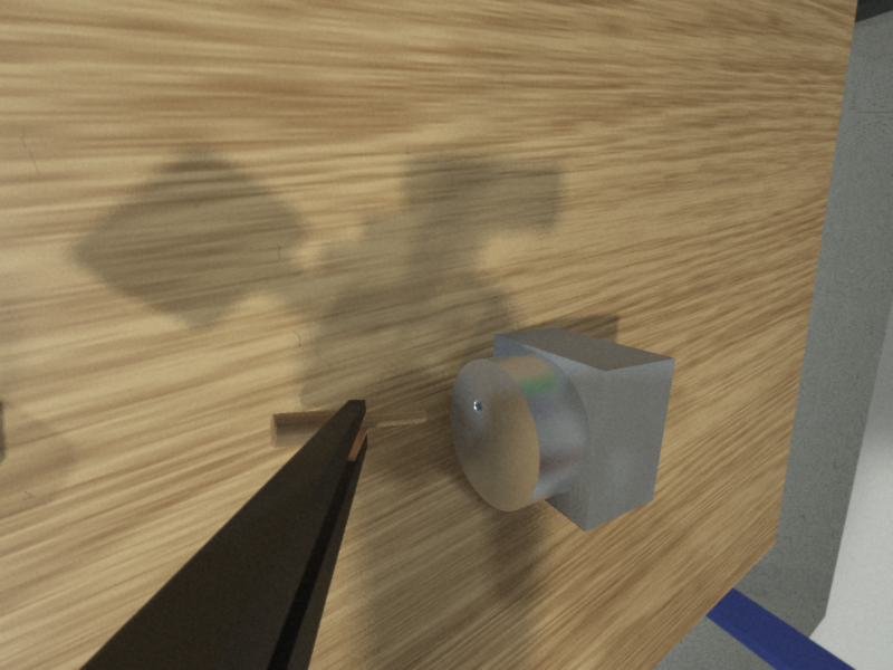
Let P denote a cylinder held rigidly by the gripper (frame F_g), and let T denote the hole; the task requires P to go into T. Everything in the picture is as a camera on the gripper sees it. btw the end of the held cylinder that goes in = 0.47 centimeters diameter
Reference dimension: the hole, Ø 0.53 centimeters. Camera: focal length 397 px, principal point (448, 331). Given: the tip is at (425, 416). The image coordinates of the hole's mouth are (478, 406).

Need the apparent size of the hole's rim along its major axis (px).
12
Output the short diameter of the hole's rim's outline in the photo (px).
6
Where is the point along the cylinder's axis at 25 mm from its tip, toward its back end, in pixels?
(367, 421)
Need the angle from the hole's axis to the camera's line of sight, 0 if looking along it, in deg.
57
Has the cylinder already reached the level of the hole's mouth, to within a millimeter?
No
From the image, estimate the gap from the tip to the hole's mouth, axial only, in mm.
24.9
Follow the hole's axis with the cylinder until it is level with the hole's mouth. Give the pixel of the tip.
(475, 406)
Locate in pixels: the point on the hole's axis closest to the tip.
(427, 416)
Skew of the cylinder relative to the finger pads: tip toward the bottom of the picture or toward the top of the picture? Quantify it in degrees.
8 deg down
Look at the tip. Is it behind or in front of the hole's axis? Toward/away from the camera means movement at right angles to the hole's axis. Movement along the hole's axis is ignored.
Behind
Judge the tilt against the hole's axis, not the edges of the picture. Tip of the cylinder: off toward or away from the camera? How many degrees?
Away, 4°
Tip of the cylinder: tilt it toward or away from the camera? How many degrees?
Toward, 4°
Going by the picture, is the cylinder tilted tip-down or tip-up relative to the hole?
tip-down
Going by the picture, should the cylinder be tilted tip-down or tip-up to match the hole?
tip-up
